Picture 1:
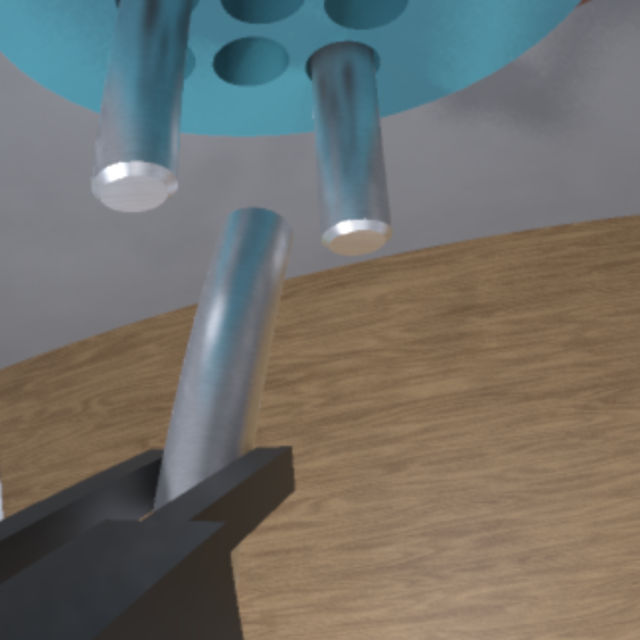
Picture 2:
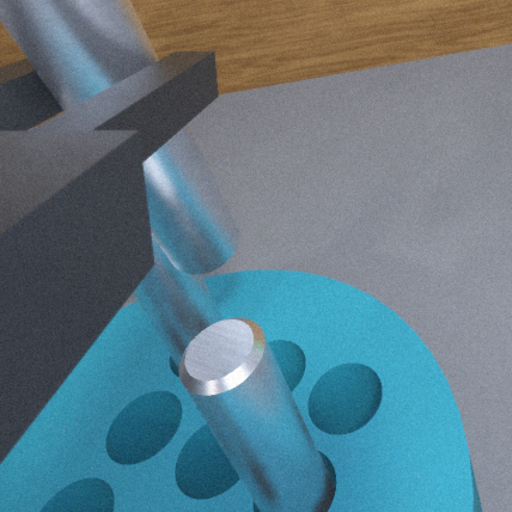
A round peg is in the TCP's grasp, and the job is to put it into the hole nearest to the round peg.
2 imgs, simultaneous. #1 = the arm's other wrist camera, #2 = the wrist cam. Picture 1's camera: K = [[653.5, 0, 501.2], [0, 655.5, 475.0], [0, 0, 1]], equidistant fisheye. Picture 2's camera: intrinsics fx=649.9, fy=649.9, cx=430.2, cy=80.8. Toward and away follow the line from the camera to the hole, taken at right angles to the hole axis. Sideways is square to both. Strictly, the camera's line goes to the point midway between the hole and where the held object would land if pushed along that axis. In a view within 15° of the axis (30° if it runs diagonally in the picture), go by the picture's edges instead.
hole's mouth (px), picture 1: [251, 62]
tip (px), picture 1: [259, 227]
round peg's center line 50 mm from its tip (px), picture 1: [219, 395]
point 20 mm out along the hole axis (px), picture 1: [250, 112]
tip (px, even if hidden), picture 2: [205, 244]
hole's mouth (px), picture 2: [270, 371]
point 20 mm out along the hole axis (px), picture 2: [252, 332]
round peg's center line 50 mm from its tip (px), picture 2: [145, 142]
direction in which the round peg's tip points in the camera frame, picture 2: [-0.01, 0.64, 0.77]
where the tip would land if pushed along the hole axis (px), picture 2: [265, 369]
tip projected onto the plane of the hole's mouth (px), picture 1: [257, 62]
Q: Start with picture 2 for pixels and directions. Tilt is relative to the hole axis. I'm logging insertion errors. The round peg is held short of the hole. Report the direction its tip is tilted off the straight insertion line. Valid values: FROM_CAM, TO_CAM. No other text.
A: FROM_CAM
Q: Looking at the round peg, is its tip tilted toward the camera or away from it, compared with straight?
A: away
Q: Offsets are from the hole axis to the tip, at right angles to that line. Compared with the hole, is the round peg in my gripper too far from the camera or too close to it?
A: It's too far from the camera.
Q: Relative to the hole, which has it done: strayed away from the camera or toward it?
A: away
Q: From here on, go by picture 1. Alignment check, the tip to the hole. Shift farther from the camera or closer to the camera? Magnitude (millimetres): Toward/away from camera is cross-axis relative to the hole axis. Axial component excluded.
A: closer, 0.4 mm
